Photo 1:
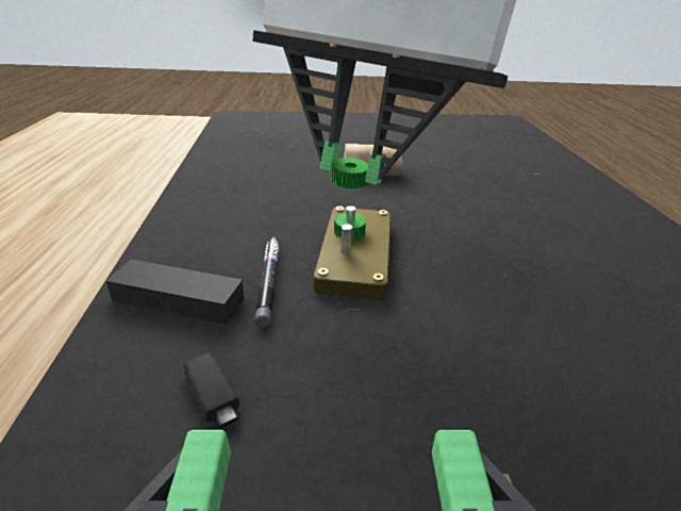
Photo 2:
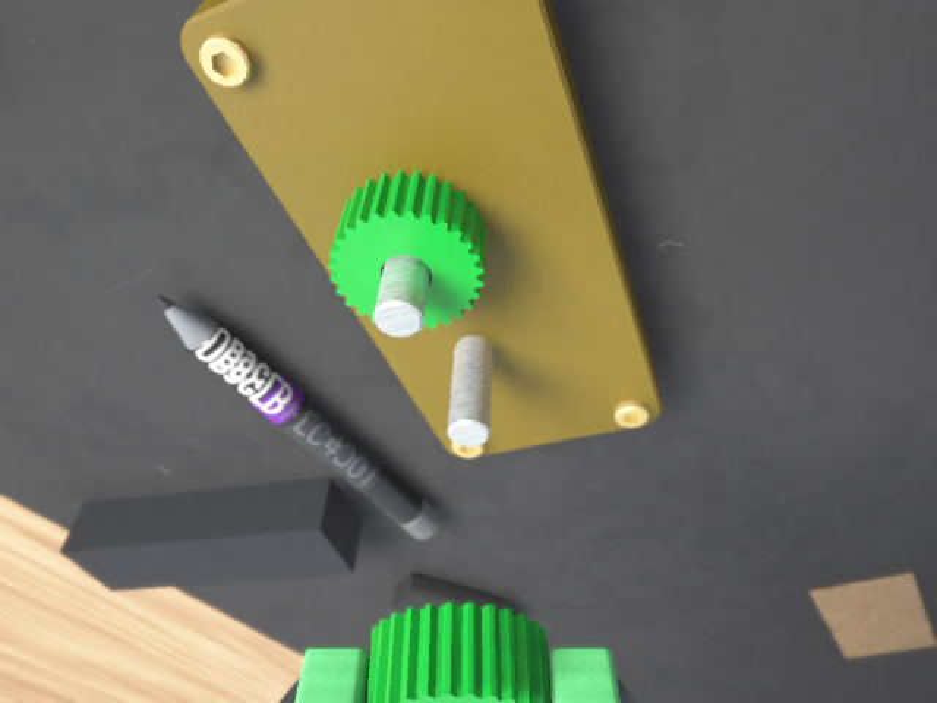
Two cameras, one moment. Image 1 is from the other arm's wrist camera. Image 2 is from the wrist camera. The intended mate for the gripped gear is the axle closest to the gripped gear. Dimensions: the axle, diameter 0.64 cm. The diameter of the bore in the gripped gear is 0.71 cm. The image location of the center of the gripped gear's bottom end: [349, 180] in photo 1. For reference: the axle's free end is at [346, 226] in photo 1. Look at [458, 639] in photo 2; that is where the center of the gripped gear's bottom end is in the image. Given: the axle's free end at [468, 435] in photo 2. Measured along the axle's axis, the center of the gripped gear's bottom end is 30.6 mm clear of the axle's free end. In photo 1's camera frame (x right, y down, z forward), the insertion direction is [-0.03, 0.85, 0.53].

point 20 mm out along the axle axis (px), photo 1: [348, 196]
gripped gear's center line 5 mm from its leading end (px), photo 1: [350, 172]
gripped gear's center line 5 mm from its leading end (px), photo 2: [458, 683]
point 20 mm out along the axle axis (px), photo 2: [460, 557]
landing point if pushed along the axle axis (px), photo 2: [471, 437]
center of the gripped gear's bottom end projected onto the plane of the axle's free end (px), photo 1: [347, 227]
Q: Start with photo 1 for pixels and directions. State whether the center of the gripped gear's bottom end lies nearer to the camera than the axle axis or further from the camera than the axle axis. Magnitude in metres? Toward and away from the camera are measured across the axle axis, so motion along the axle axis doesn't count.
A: nearer, 0.0005 m
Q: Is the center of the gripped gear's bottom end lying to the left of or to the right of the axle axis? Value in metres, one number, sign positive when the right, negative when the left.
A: 0.0002
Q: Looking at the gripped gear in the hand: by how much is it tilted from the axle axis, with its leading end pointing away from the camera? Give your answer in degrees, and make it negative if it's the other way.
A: 2
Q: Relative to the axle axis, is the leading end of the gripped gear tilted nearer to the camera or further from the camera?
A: further
